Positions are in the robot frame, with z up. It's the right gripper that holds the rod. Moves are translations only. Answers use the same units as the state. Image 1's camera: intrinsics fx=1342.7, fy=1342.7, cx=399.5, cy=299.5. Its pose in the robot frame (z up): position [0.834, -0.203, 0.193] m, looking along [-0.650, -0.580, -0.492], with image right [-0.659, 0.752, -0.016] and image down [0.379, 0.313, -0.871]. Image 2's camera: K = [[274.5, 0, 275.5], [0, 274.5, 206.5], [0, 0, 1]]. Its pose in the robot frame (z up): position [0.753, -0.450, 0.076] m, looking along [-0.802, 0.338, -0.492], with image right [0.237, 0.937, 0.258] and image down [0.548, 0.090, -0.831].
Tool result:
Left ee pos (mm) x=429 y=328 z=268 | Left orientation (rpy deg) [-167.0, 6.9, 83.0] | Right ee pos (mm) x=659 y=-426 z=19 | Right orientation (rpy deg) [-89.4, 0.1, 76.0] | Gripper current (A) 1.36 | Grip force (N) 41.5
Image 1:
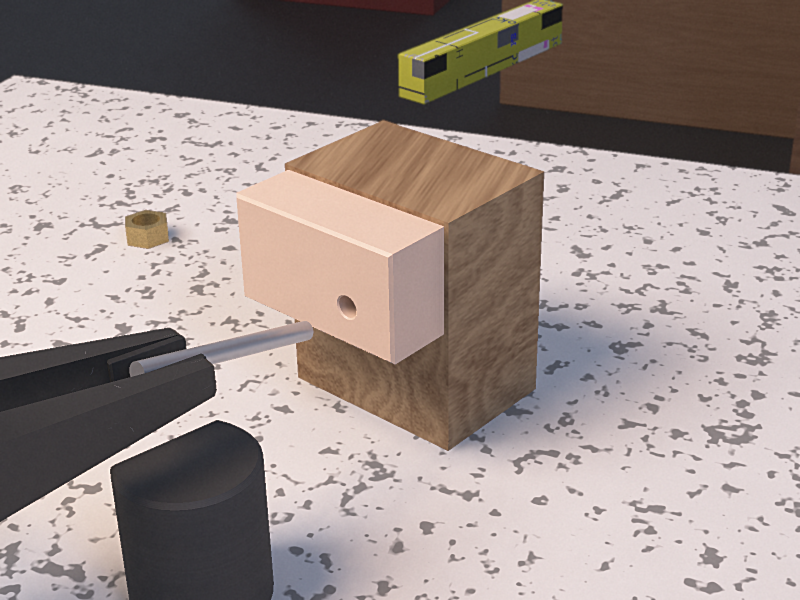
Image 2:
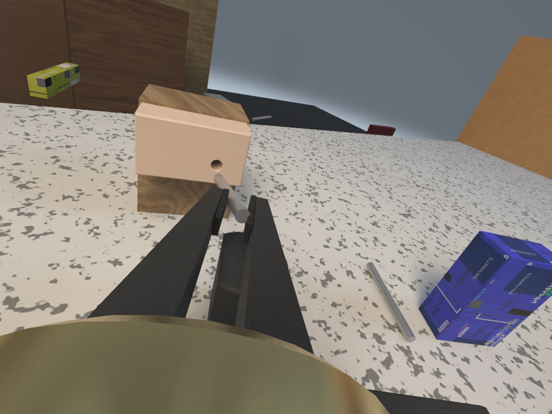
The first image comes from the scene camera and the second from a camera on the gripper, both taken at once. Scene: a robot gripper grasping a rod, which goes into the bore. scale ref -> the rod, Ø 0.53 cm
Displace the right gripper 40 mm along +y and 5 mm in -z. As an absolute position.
x=659 y=-386 z=14

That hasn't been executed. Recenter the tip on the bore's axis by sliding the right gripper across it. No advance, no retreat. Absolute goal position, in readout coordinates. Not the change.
x=659 y=-426 z=19
